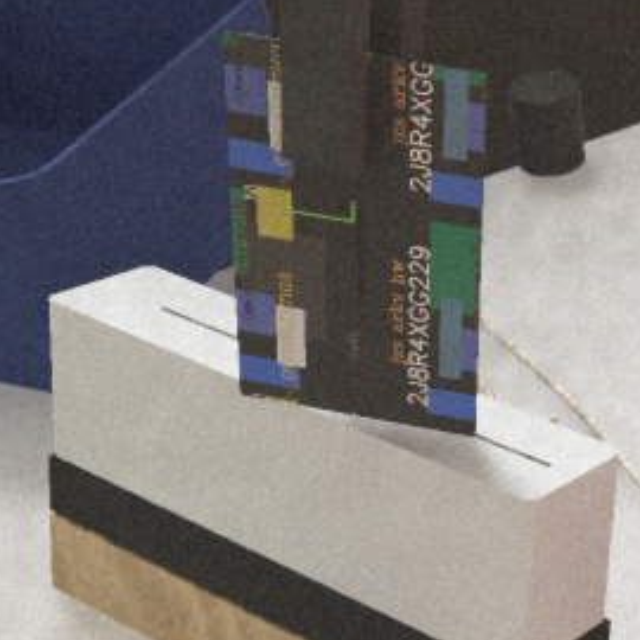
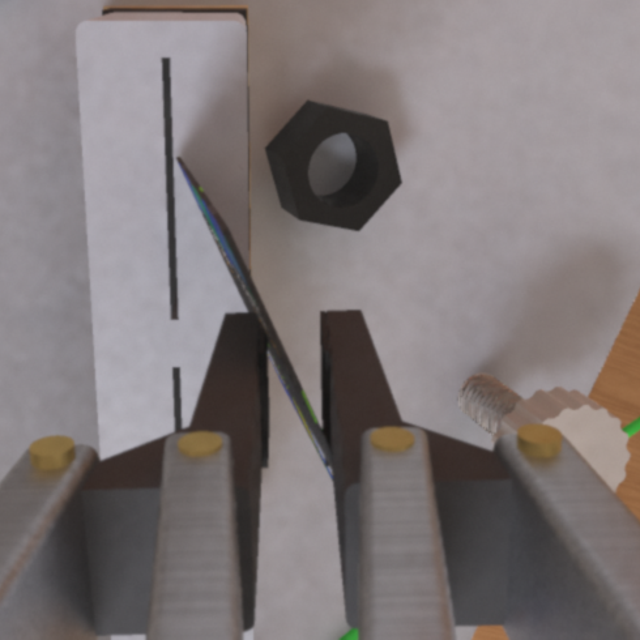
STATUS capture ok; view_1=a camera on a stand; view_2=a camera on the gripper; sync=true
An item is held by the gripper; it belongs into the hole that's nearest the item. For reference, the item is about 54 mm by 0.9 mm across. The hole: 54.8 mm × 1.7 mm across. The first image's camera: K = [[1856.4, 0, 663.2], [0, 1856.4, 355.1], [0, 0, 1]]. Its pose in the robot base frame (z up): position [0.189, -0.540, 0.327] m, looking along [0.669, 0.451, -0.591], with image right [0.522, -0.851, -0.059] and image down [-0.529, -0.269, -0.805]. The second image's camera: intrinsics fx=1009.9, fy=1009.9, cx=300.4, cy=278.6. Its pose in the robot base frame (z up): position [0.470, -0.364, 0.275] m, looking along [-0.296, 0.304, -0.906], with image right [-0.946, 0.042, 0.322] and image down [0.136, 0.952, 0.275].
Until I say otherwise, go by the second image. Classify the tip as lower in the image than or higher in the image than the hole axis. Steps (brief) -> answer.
Tip at (232, 274), hole at (170, 193)
Gap along the axis ≈ 1.1 mm
Pushed straight in, it lands at (232, 272)
Its miss has a component of 79.5 px toward the bottom of the picture
Scale that way ≈ 4.67 px/mm
Offset = 79.5 / 4.67 = 17.0 mm
Answer: Lower
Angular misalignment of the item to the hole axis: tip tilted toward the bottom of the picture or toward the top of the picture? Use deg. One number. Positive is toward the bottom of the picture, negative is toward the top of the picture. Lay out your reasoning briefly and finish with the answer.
Tip at (232, 274)
50 mm back along its center line: (269, 339)
If it were straight, that would be at (230, 361)
The difference has a component of 19.8 px toward the top of the picture
At about 5.77 px/mm, that's 19.8 / 5.77 = 3.4 mm
Its rear end leans asin(3.4 / 50) = 4° that way, so its tip points toward the bottom of the picture
Answer: +4
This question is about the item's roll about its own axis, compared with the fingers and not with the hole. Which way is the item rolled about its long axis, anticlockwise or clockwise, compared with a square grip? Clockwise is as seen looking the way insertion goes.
Anticlockwise
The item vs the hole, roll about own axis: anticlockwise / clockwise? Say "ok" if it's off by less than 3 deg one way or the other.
Anticlockwise
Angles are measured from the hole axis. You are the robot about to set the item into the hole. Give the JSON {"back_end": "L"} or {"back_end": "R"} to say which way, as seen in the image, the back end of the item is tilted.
{"back_end": "R"}
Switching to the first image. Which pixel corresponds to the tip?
(357, 415)
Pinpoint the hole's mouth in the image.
(452, 426)
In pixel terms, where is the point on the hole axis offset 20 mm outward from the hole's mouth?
(457, 343)
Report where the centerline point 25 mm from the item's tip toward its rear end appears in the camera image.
(356, 318)
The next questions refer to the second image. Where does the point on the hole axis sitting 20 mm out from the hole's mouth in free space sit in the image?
(163, 216)
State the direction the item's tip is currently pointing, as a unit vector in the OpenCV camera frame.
[-0.18, -0.22, 0.96]
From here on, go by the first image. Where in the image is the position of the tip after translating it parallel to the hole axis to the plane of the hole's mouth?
(357, 419)
